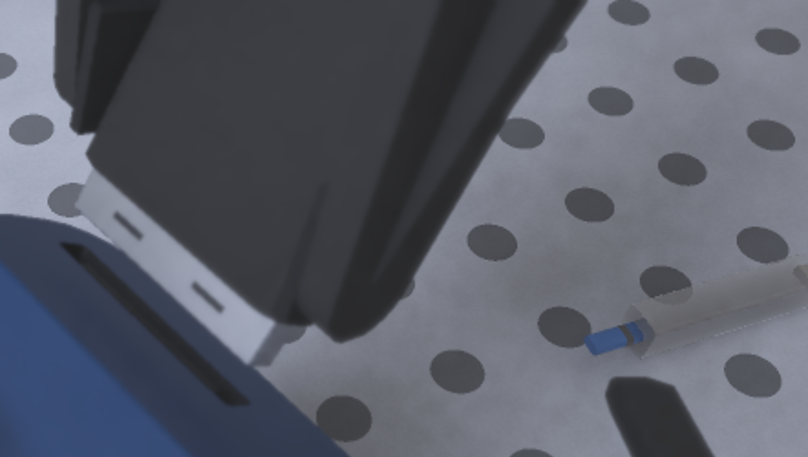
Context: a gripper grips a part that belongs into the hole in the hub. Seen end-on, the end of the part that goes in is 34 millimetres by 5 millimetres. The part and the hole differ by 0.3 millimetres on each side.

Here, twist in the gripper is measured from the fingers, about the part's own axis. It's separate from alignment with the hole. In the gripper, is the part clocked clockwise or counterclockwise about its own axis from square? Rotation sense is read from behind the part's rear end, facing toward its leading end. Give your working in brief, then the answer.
Across its leading end, its midline runs from x=84, y=207 to x=260, y=368
Square in the fingers, that would run from x=89, y=208 to x=255, y=368
So it's rolled about 3° counterclockwise
Final answer: counterclockwise
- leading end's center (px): x=167, y=282
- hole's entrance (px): x=150, y=319
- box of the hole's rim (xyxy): [55, 241, 253, 407]
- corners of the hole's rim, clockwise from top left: x=55, y=241, x=84, y=244, x=253, y=404, x=227, y=407
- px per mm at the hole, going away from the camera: 2.8
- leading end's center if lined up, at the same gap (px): x=173, y=280
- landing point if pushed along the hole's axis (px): x=144, y=323
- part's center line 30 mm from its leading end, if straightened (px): x=298, y=56
